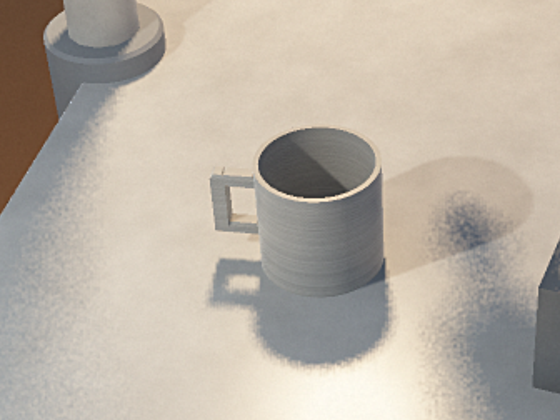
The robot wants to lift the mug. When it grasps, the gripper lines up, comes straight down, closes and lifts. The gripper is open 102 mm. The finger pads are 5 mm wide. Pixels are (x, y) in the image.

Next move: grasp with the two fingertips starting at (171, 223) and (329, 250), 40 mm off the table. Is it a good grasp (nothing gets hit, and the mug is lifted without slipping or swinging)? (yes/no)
no
